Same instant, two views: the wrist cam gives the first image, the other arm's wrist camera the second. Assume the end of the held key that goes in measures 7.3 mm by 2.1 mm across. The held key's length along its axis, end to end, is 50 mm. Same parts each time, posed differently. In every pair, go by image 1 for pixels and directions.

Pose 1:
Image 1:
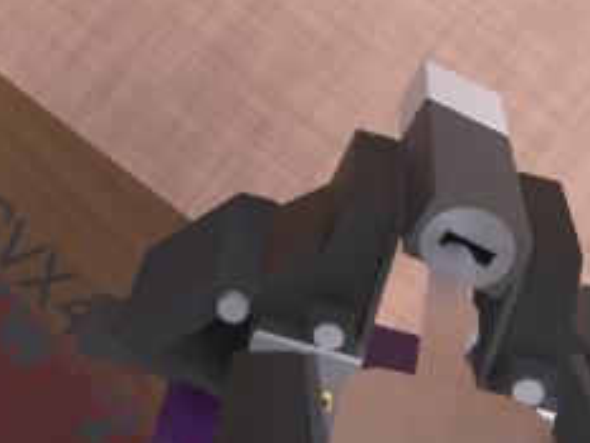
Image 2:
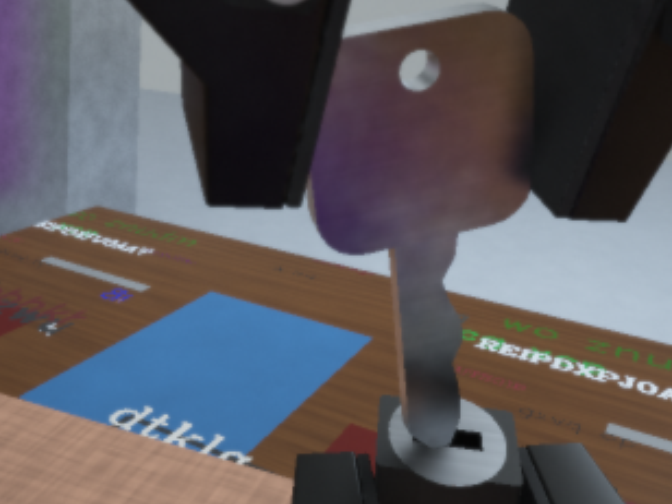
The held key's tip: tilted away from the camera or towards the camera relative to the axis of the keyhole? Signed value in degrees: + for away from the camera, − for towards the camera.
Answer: +4

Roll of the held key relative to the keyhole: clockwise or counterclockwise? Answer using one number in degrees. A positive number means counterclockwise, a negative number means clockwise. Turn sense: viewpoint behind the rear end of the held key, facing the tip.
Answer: +23

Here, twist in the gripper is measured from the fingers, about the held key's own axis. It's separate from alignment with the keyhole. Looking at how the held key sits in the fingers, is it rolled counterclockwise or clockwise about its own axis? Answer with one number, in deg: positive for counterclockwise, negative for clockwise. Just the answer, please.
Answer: -1

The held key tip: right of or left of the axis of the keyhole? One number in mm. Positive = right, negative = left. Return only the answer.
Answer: -1.4

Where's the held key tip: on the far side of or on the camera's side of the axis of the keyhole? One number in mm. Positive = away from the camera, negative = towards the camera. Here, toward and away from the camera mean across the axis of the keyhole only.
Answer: +0.1

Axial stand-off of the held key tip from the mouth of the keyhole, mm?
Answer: 0.3 mm

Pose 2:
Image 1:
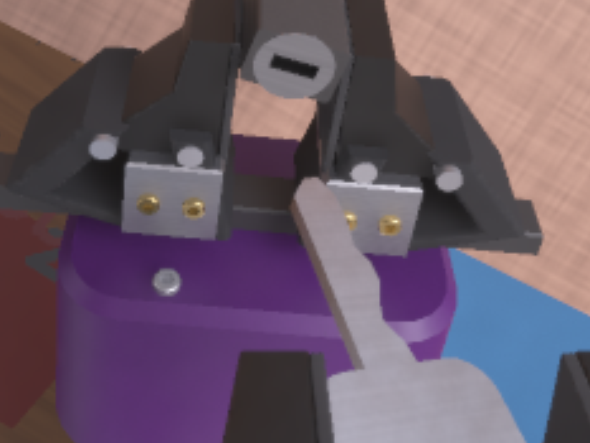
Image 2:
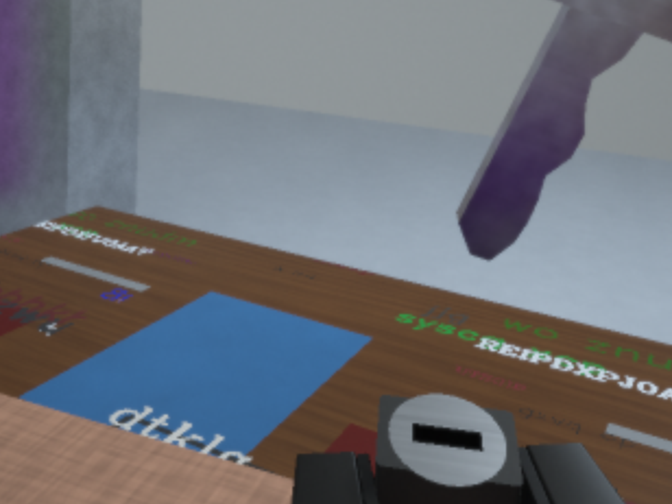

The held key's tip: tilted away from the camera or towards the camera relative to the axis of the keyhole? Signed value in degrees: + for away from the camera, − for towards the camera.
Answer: -8

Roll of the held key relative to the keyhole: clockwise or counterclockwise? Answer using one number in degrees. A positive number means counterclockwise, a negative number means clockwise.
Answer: +3

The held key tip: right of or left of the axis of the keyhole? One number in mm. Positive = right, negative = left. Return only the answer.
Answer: +1.2

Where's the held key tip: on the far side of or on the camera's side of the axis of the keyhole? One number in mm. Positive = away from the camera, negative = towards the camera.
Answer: +0.4

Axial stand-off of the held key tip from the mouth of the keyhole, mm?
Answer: 25.3 mm

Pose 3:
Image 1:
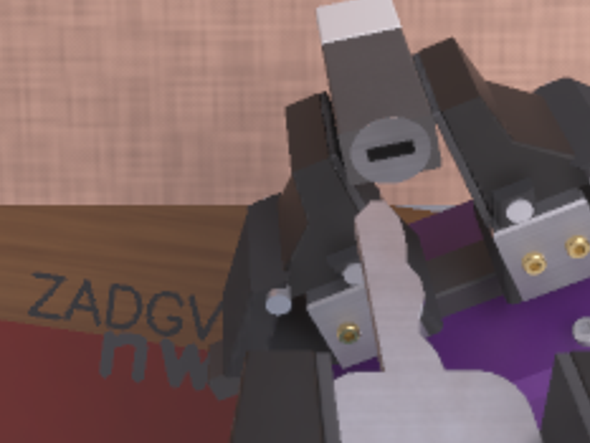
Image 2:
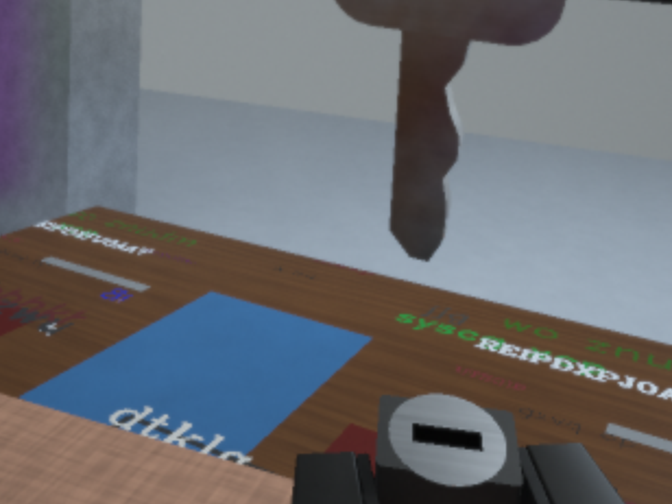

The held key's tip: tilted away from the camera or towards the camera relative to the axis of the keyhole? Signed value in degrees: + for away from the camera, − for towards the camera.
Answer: -3

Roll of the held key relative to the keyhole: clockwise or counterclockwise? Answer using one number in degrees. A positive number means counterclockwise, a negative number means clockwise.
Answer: -14

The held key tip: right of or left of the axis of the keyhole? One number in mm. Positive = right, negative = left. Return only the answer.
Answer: -4.0

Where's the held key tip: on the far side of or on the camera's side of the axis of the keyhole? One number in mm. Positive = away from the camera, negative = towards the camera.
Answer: -6.6

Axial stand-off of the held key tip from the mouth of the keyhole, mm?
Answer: 20.0 mm

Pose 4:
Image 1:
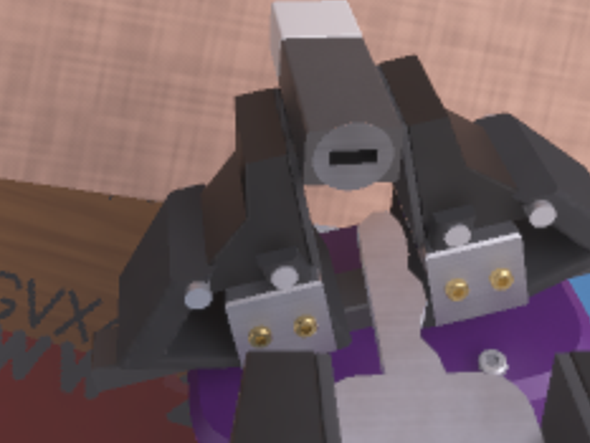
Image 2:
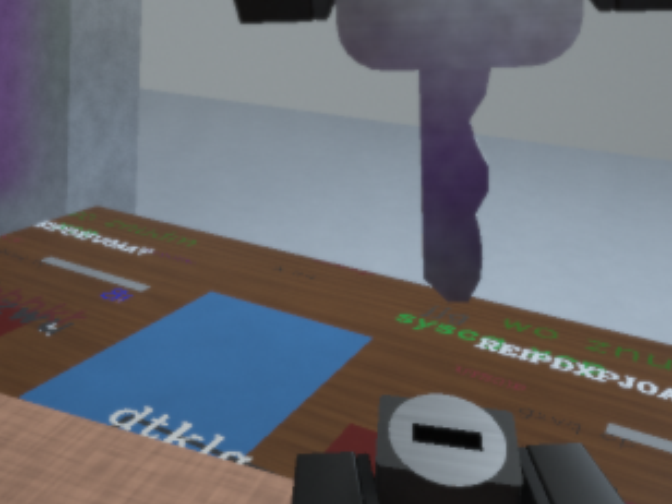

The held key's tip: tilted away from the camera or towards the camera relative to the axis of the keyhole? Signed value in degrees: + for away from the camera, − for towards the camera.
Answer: +2

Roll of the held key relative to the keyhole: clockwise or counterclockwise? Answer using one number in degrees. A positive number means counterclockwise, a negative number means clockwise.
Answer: +2

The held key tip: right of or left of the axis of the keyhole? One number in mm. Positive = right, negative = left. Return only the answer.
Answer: +0.9

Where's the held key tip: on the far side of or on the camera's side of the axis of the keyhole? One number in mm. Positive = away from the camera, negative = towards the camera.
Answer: -2.9

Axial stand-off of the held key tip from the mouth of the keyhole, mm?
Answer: 17.3 mm

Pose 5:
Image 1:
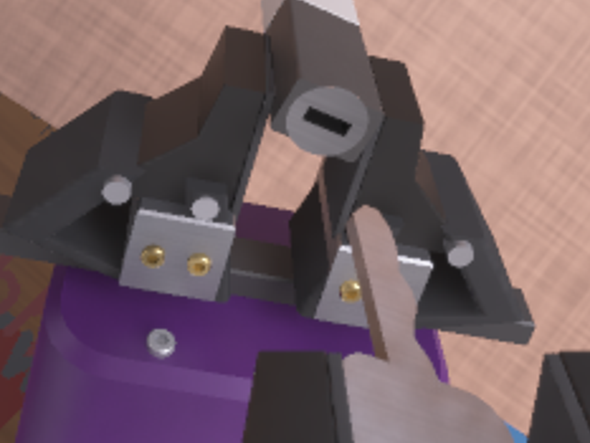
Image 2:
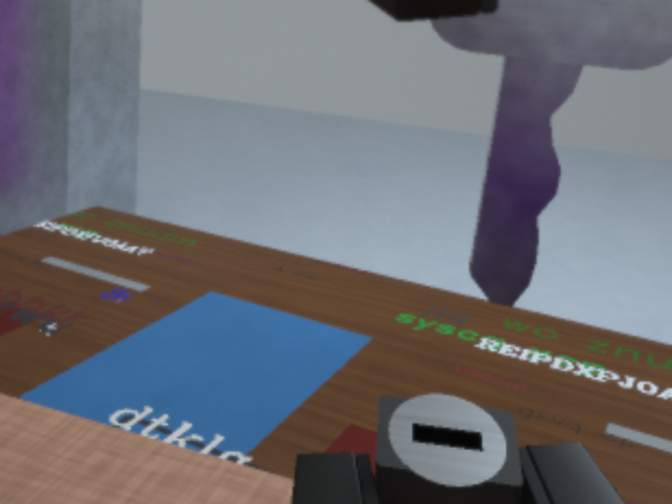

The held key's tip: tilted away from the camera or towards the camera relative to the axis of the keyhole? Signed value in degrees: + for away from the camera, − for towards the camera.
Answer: -2

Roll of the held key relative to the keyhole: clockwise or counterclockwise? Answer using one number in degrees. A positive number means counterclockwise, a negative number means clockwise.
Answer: -2

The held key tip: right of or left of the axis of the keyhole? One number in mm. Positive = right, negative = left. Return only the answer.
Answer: +3.4

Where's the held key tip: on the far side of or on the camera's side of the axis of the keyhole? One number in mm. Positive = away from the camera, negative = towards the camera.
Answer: +2.3

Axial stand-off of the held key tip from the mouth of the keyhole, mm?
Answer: 19.7 mm

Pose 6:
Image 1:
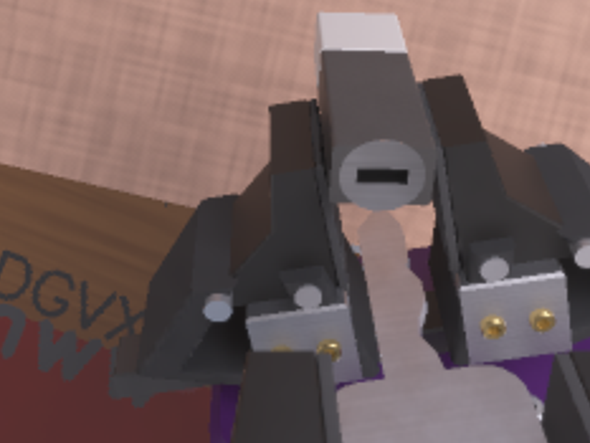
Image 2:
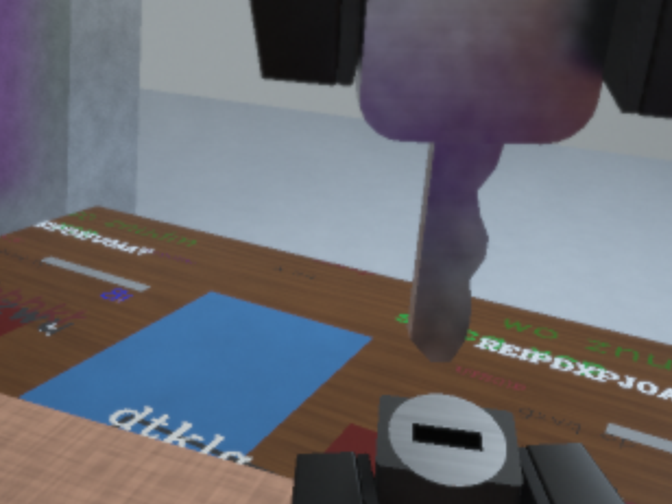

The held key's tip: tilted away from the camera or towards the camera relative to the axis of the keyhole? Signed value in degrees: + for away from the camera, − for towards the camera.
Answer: -1

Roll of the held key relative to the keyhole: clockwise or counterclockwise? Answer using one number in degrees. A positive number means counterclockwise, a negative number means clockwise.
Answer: +11

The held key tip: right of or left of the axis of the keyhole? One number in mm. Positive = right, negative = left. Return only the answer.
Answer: -1.4

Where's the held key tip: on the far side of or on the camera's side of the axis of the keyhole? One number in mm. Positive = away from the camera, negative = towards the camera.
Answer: -1.4

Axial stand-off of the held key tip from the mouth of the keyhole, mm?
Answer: 10.6 mm
